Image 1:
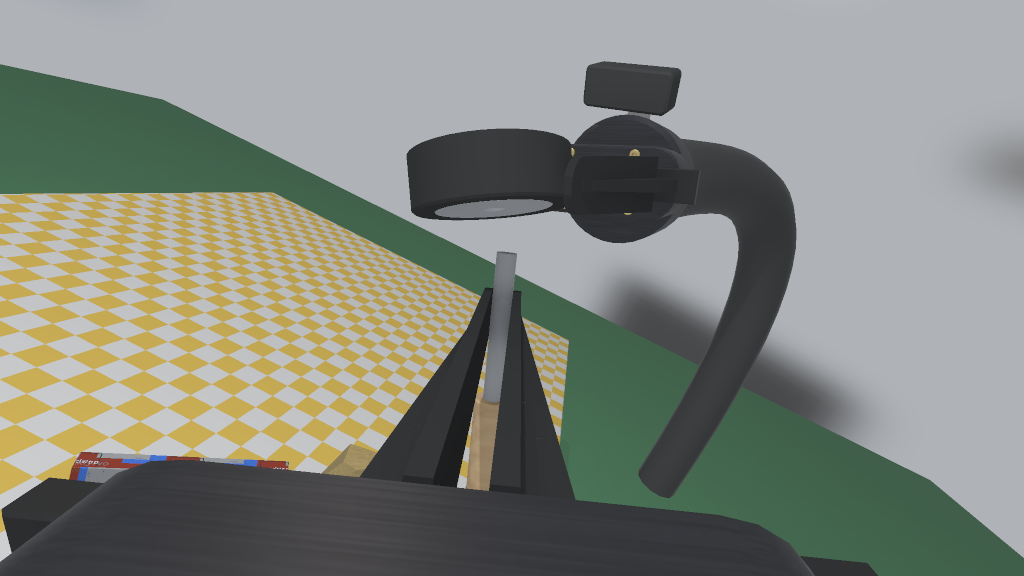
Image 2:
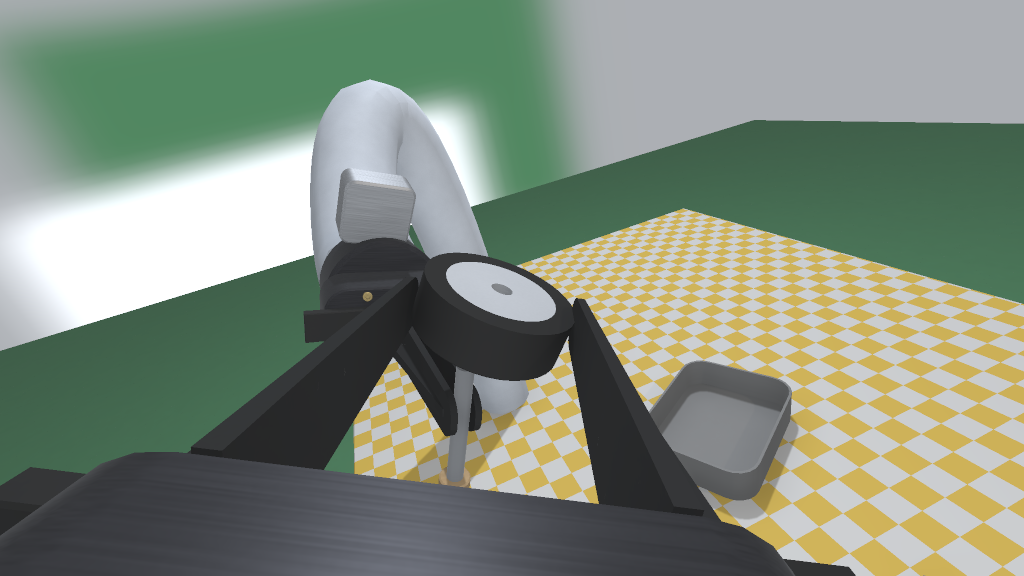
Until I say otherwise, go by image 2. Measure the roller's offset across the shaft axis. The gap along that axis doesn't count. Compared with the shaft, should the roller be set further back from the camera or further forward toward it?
Further forward
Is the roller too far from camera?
Yes
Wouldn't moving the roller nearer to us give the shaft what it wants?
Yes
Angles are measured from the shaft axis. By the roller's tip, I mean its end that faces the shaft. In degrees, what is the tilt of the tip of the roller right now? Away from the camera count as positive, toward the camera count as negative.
+3°
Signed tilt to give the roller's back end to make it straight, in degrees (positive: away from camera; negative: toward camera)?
+3°
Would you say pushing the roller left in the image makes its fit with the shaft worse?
No
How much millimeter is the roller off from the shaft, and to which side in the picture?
5.5 mm to the right
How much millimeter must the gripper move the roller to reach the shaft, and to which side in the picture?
5.5 mm to the left
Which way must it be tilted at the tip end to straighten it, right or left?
right
